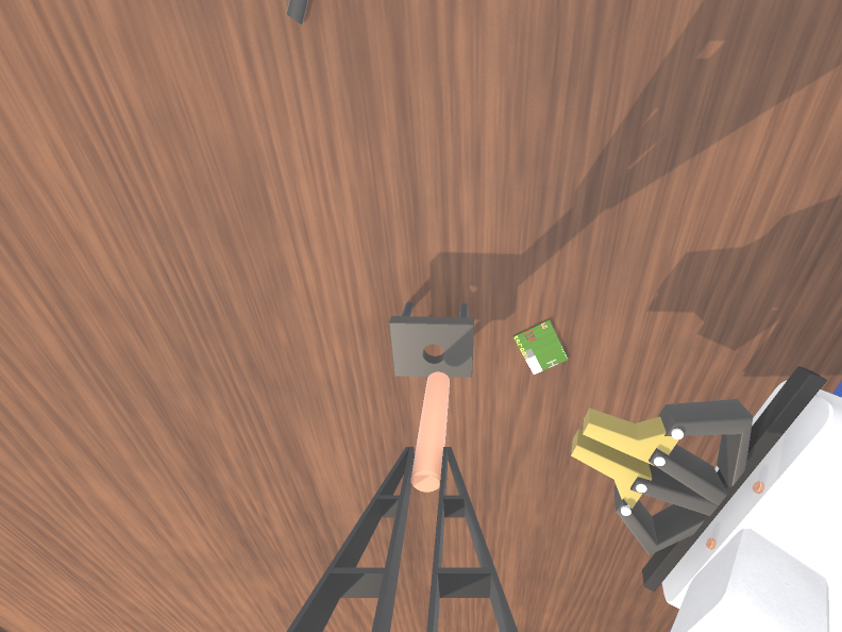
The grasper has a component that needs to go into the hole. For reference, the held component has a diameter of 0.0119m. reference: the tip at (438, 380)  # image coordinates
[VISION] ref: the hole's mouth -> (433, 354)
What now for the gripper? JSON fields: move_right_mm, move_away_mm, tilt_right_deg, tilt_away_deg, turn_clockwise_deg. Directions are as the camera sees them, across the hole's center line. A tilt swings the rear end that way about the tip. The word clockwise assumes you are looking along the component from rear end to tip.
{"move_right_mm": -4.5, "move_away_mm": -9.5, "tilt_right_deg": 0, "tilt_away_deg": 0, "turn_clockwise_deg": 0}
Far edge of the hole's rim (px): (432, 363)
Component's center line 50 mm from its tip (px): (430, 449)
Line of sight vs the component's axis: 35°
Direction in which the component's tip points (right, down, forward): [0.00, -0.56, 0.83]
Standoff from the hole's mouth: 10 mm
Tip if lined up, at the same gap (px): (432, 364)
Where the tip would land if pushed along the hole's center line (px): (439, 370)
